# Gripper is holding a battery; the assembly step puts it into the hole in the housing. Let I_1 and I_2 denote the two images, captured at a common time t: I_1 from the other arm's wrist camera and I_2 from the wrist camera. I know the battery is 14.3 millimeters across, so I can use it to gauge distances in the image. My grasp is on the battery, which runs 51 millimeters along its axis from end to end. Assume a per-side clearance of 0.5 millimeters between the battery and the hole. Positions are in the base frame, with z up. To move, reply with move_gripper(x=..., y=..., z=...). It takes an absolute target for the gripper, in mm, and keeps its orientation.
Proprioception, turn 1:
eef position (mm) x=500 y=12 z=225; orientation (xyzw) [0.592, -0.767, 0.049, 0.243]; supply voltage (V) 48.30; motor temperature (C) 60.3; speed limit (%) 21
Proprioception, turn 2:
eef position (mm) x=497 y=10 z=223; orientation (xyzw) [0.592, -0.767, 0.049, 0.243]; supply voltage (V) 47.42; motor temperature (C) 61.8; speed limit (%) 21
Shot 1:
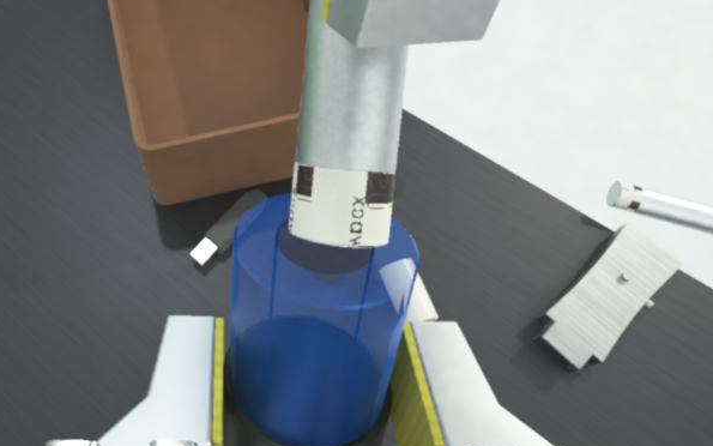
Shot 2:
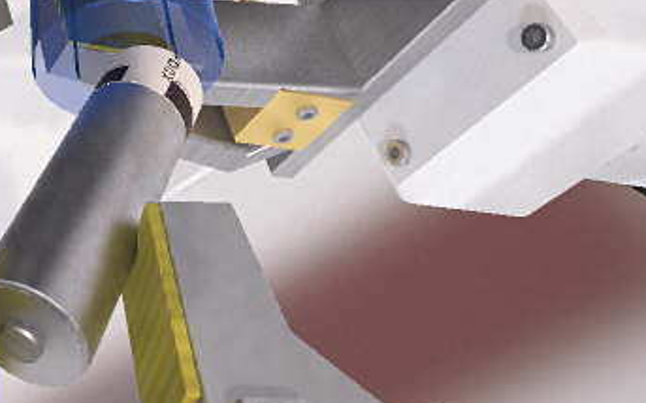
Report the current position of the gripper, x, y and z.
x=497 y=10 z=223
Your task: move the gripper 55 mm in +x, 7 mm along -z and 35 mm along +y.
move_gripper(x=552, y=45, z=216)
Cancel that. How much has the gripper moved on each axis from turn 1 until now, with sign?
x=-3 y=-2 z=-2
